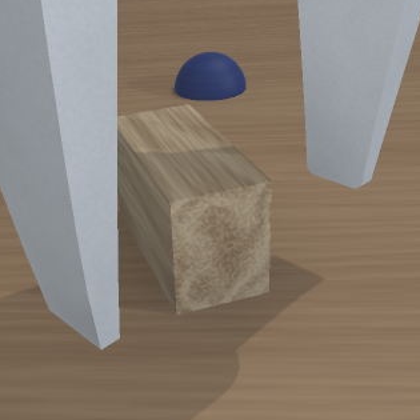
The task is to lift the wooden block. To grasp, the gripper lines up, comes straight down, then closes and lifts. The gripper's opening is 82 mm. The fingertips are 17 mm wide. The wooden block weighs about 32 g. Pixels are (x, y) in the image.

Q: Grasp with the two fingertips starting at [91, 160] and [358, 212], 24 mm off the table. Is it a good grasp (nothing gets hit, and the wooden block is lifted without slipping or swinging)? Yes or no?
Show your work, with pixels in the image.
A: Way in: clear.
The fingers overlap it by 10 mm from their tips.
Width at the pads: 46 mm
Once gripped, the pads press on it head-on.
Weight: about 32 g
Center of mass: [183, 198], 0 mm horizontally from the middle of where it's gripped
The pads can hold that.
Answer: Yes
